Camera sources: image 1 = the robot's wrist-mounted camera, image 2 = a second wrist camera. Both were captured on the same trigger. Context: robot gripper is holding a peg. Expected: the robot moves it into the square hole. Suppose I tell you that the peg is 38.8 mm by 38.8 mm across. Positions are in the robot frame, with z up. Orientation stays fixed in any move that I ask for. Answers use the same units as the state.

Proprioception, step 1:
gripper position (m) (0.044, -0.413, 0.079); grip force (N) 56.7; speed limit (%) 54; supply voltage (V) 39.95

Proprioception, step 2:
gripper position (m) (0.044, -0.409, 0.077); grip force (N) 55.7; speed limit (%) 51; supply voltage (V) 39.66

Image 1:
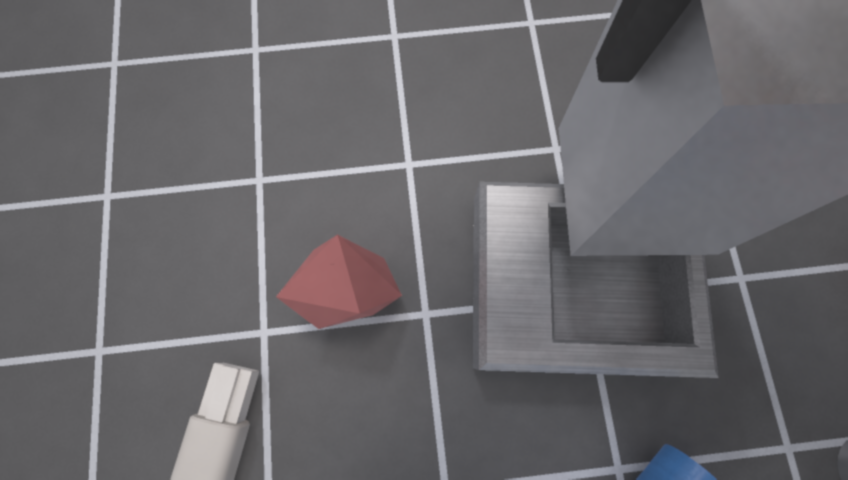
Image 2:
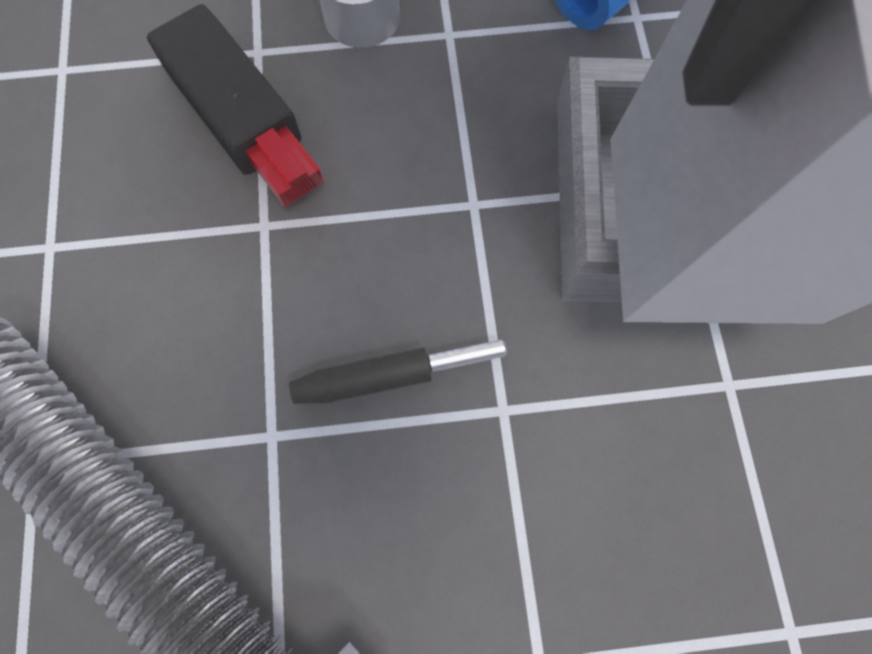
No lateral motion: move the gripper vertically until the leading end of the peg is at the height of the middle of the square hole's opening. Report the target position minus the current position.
(0.000, 0.000, -0.010)

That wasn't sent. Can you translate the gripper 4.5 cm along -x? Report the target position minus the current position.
(-0.045, 0.000, 0.000)
